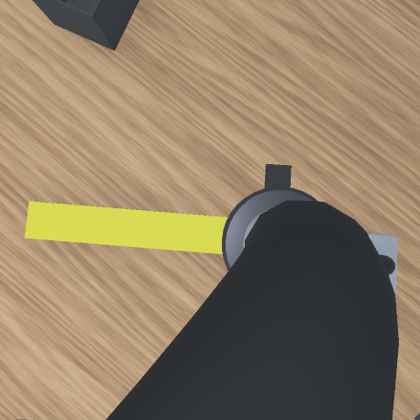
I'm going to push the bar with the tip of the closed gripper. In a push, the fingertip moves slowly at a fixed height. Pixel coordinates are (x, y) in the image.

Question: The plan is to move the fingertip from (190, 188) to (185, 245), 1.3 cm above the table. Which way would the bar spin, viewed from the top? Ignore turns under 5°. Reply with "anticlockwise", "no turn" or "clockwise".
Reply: clockwise
